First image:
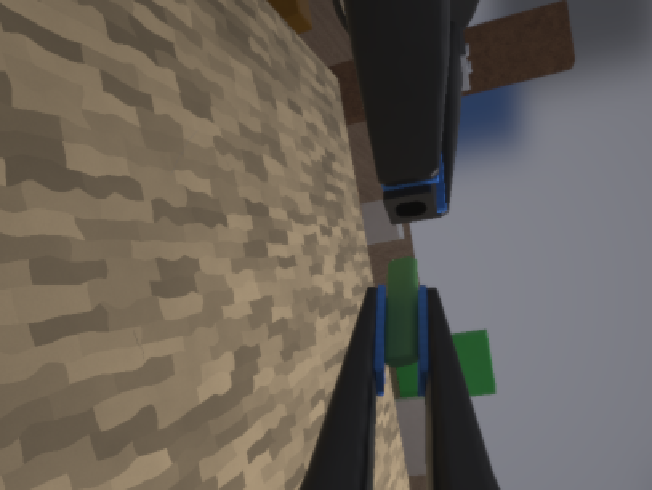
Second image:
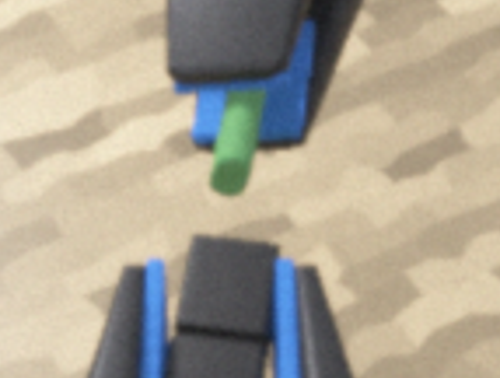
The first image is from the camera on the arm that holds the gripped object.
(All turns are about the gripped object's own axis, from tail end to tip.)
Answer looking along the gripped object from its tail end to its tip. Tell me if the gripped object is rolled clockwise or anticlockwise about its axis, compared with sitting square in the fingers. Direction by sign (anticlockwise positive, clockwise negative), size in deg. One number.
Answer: +27
